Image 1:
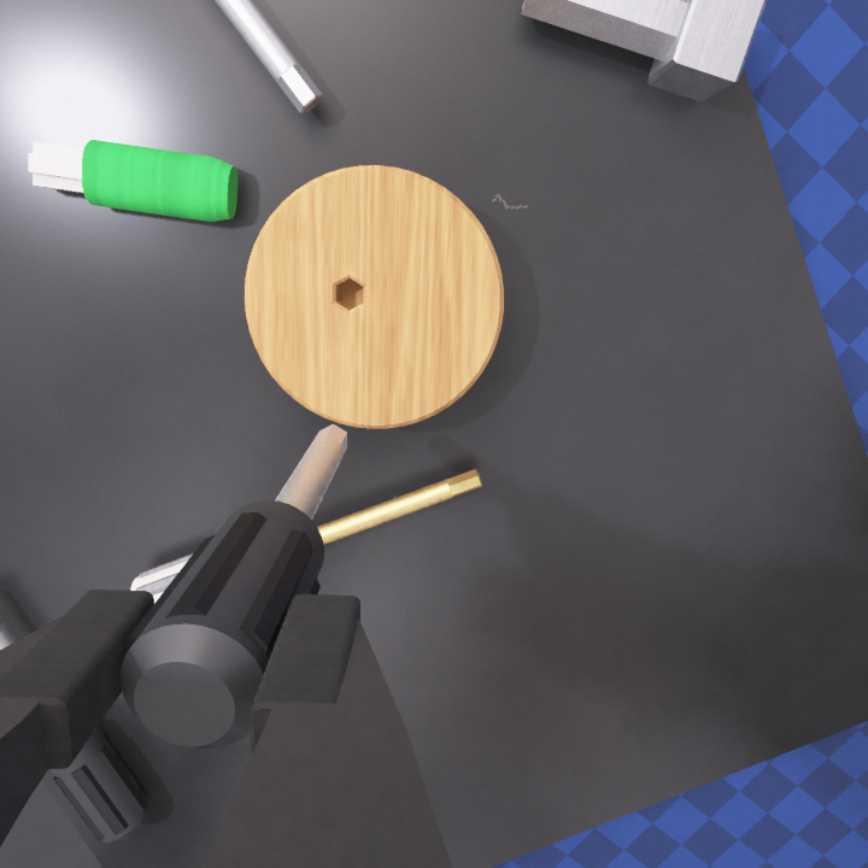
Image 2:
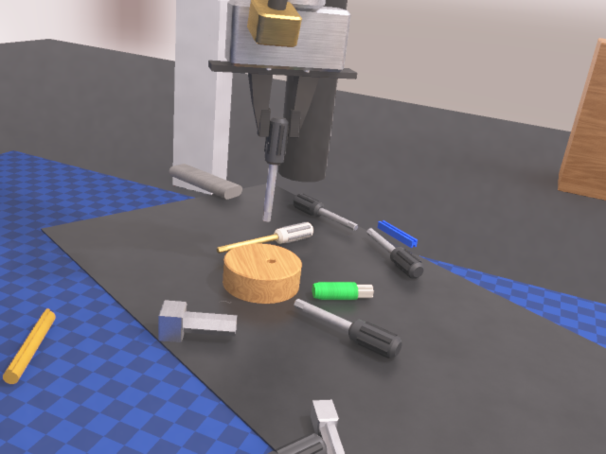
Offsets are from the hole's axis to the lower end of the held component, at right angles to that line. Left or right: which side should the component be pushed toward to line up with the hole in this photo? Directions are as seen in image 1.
right
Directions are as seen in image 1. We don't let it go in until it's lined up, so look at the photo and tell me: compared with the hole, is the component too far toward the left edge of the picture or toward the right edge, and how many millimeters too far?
Toward the left edge, 2 mm
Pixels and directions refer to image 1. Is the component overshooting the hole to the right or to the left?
left
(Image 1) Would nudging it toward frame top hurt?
No
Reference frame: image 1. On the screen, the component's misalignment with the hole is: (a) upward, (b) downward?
(b) downward
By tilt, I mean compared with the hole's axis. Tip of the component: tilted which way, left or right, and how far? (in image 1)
3° to the right
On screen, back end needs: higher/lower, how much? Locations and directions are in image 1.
Higher, 4°
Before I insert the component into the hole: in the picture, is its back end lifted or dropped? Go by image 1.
Dropped
